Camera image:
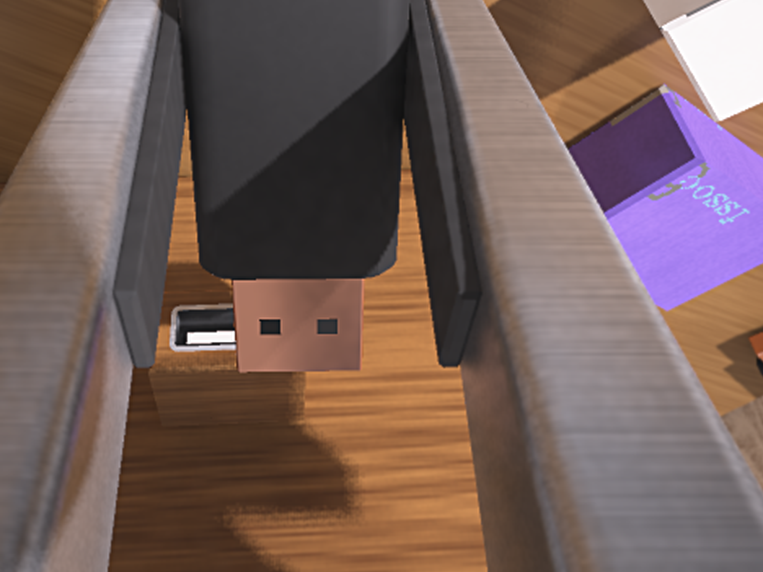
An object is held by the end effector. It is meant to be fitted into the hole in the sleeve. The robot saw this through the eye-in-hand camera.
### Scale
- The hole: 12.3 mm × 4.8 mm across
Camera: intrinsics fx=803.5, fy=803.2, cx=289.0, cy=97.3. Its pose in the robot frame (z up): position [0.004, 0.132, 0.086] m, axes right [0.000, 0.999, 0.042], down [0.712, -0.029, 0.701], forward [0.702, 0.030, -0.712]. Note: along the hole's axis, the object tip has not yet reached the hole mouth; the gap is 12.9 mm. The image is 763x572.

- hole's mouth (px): (227,326)
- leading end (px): (299,356)
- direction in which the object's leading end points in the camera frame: [0.02, 0.90, 0.43]
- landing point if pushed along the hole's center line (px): (298,413)
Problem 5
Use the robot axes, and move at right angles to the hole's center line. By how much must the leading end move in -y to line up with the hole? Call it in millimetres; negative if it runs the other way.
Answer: 7.9
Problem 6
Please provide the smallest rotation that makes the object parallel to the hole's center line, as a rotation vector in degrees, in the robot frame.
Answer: [0, 19, 0]
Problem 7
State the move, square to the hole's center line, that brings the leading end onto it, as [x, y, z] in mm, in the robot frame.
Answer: [0.0, -7.9, -10.9]
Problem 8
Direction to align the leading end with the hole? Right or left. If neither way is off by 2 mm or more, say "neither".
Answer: left
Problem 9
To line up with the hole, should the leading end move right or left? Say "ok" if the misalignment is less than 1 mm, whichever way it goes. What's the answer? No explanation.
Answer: left
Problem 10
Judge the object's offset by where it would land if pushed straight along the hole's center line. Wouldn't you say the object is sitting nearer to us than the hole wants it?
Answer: Yes
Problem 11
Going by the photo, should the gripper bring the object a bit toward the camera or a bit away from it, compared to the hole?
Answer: A bit away from the camera, 11.1 mm.
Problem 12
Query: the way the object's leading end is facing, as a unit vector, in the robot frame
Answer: [0.95, 0.00, 0.33]
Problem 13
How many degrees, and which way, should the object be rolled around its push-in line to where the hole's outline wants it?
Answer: 2.4° counterclockwise.
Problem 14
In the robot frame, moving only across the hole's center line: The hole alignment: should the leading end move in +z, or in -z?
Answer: -z
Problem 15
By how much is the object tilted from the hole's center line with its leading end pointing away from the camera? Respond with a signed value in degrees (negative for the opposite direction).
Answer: -19.1
